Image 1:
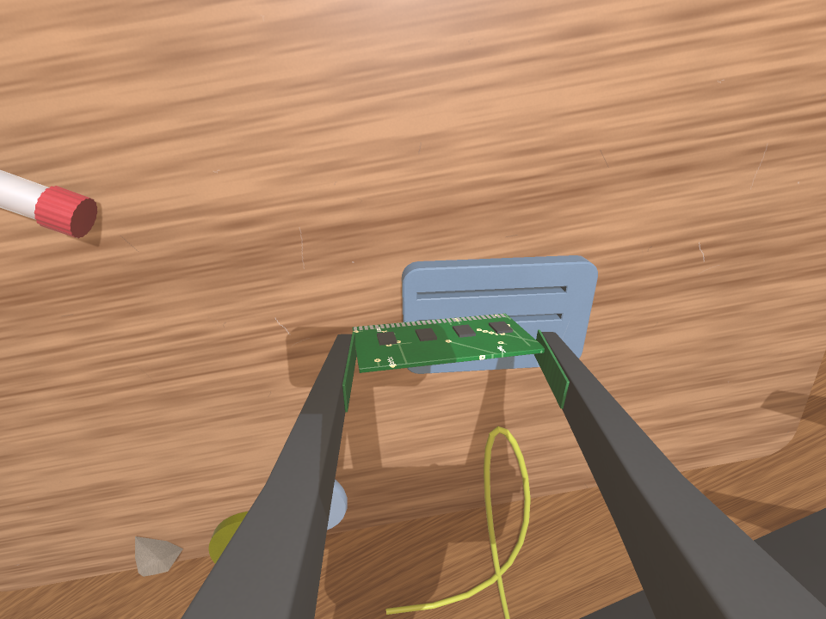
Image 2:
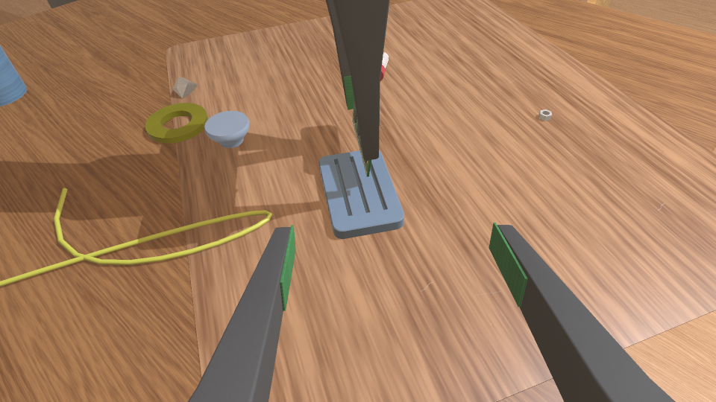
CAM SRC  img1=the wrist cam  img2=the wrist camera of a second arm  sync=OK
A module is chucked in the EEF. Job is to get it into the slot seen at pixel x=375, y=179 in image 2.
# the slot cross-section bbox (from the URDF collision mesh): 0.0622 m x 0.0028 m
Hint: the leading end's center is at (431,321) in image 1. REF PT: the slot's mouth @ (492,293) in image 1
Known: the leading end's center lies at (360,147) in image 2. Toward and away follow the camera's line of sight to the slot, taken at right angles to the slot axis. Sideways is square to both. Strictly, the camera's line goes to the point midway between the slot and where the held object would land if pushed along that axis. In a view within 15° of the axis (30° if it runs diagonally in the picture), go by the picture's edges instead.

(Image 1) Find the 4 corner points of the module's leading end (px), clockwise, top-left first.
(355,326), (503,313), (502,317), (355,330)
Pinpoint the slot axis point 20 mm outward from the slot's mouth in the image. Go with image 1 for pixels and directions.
(506,315)
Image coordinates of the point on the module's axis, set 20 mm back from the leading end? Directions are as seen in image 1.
(445,343)
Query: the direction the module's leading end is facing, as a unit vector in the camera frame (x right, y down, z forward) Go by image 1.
[-0.20, -0.35, 0.92]
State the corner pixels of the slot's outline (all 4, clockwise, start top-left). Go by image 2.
(364,154), (368,153), (387,208), (383,209)
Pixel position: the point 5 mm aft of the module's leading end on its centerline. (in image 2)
(360,142)
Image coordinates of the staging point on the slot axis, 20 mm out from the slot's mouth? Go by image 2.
(375,159)
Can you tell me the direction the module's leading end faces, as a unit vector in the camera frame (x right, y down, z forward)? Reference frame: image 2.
[-0.09, 0.61, 0.78]
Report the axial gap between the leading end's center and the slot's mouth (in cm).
1.12
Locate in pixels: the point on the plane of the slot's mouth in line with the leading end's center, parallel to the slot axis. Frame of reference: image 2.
(360,158)
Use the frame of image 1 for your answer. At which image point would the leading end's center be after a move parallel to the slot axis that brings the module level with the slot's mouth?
(428,308)
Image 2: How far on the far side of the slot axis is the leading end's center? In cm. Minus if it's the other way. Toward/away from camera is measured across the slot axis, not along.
2.49
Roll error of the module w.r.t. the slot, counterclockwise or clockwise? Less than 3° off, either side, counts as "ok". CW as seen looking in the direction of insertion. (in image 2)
ok
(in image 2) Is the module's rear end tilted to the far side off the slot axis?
No
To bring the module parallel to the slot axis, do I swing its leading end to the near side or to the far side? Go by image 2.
Near side
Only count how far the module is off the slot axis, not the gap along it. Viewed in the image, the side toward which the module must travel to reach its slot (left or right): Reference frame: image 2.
Right
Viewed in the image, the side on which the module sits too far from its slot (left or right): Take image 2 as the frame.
Left
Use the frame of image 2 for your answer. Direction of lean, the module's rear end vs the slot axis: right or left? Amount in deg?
7° right
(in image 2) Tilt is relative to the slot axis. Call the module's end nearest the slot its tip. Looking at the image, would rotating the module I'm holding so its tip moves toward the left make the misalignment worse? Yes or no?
Yes
